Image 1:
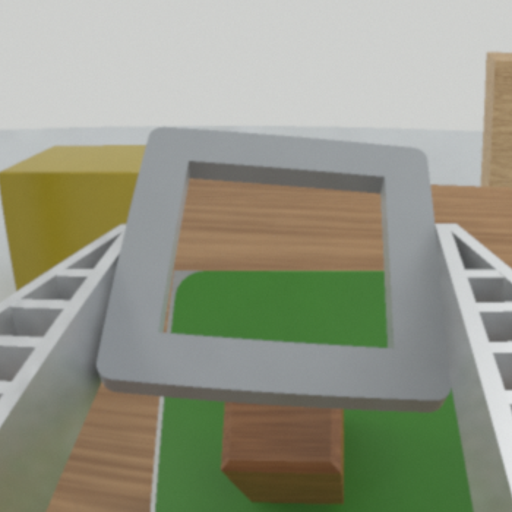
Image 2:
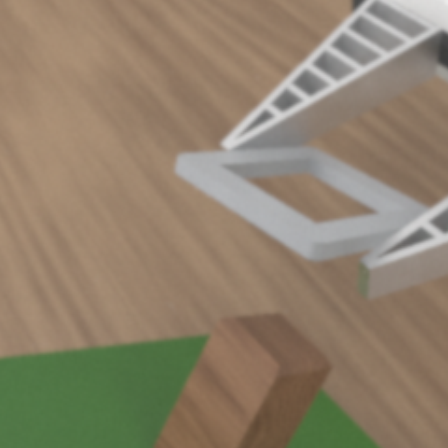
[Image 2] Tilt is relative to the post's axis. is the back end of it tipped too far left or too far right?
left
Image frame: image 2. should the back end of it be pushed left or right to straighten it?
right
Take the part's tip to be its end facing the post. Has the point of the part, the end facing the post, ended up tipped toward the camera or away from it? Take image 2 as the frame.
Away from it
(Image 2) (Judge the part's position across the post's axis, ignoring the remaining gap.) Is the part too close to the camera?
Yes.
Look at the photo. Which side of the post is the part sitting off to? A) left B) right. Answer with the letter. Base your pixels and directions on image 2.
A
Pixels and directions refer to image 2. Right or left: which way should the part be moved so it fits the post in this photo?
right
